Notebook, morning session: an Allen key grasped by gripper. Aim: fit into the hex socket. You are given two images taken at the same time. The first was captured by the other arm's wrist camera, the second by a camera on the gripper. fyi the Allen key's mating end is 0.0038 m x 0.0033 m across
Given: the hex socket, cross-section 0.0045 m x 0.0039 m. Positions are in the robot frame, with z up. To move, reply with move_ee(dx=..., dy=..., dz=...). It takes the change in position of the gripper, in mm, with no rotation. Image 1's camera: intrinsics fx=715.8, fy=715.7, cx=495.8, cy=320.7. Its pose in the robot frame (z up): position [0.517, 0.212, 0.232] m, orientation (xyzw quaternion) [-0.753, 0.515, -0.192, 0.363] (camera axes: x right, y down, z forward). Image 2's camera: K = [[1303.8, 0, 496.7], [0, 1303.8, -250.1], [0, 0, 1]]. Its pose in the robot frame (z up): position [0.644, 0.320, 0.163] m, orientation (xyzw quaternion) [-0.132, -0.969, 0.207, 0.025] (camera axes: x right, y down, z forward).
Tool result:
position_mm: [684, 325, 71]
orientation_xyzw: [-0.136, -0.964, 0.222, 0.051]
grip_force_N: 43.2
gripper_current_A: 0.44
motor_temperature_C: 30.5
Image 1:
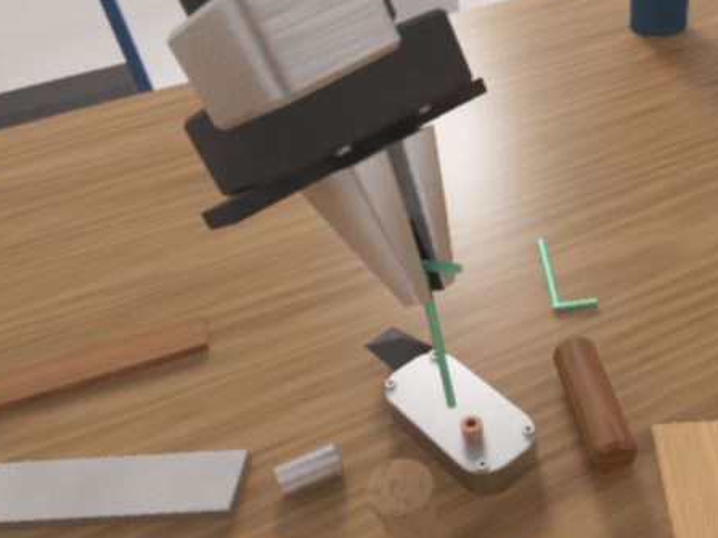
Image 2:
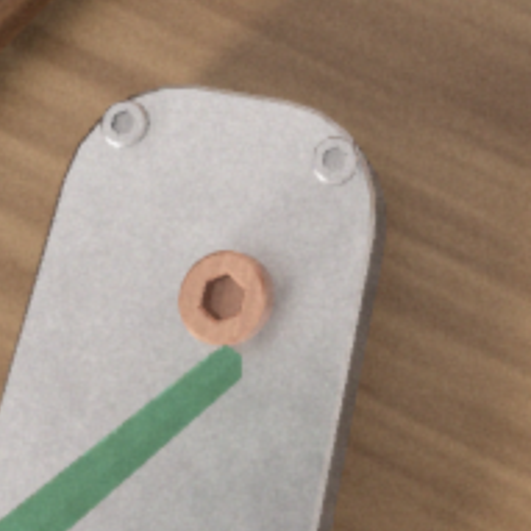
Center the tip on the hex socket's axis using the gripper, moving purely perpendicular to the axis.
move_ee(dx=1, dy=-6, dz=0)
